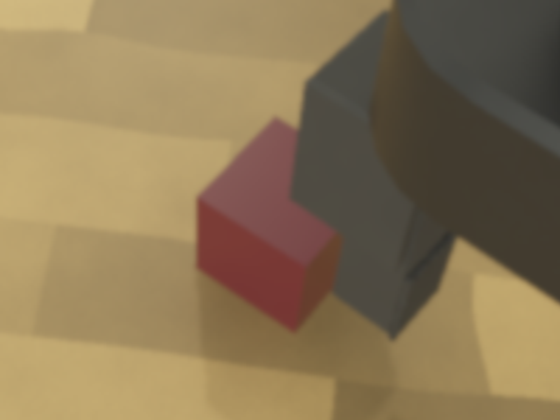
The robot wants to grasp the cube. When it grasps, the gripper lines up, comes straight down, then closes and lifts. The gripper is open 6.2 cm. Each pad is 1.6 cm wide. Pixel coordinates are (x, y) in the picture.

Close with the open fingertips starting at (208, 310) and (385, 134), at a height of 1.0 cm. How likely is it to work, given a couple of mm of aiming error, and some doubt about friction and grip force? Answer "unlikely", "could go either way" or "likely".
likely
